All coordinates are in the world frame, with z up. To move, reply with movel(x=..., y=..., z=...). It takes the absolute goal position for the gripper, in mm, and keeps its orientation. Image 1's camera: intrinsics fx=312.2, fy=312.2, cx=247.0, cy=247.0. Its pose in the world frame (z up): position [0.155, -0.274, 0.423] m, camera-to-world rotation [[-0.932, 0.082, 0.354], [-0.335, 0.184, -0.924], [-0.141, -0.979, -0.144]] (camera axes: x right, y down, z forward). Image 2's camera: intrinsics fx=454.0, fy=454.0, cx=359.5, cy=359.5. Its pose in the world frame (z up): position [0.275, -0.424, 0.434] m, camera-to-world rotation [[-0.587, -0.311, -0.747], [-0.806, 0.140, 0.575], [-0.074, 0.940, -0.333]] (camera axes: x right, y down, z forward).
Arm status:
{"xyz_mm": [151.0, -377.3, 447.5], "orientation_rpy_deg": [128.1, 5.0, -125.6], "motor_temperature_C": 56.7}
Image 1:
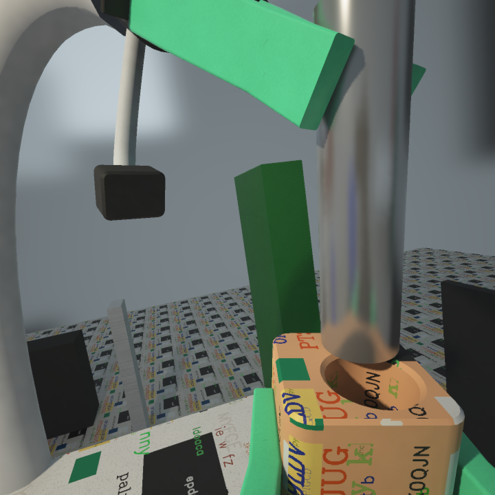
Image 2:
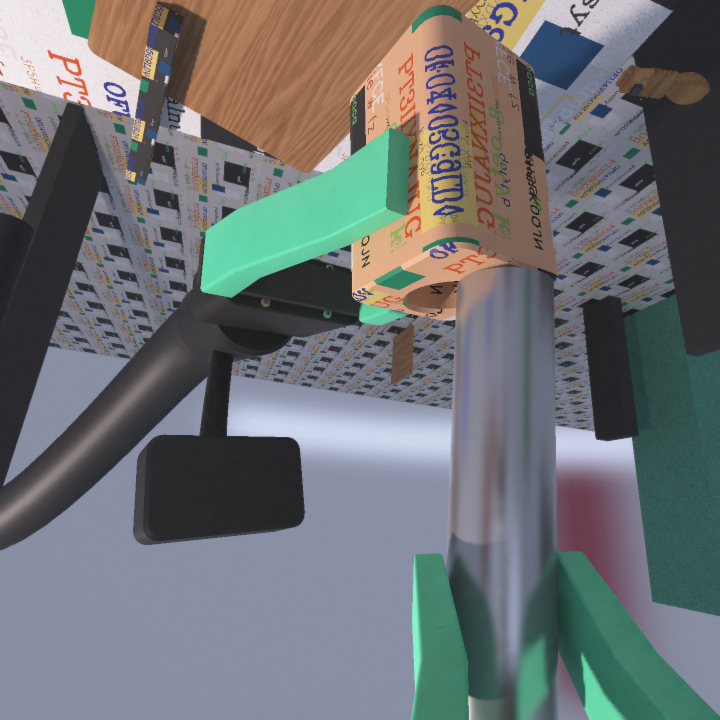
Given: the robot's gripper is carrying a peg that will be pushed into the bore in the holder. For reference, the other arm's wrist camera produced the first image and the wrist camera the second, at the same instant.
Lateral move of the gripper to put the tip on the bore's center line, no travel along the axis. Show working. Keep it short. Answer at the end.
Now at [151.0, -377.3, 447.5]
Move by [-3.5, 18.5, -0.5]
x: 151.0 - 3.5 = 147.5
y: -377.3 + 18.5 = -358.8
z: 447.5 - 0.5 = 447.0
Final answer: movel(x=147.5, y=-358.8, z=447.0)
